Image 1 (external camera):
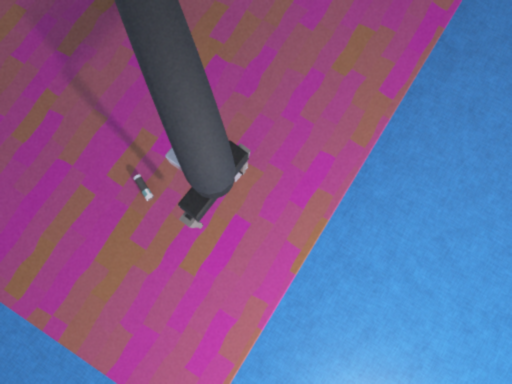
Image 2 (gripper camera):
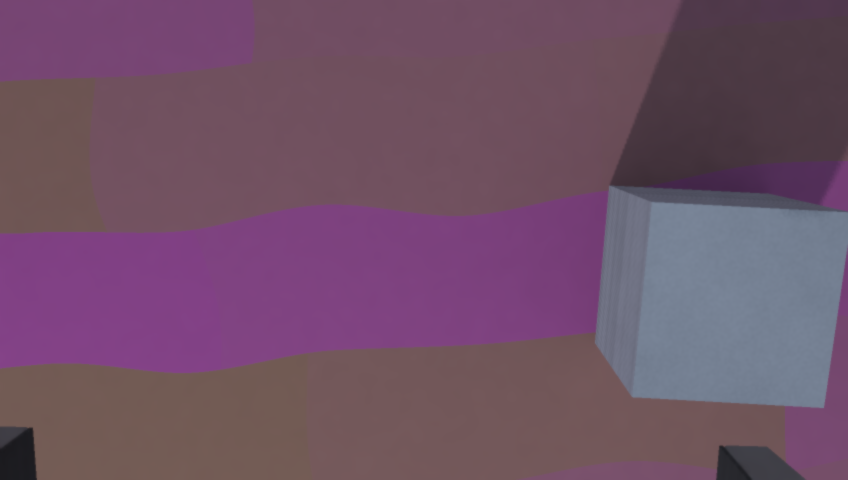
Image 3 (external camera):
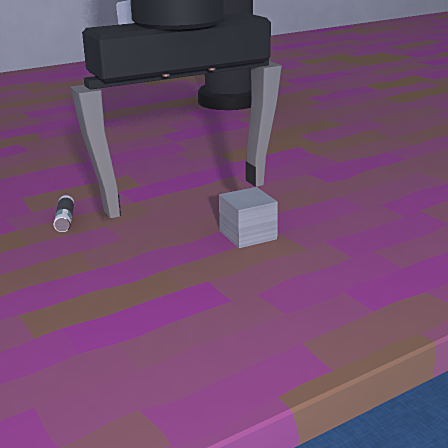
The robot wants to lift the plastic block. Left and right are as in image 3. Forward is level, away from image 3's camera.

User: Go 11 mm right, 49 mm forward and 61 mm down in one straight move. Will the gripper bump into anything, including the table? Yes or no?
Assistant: Yes
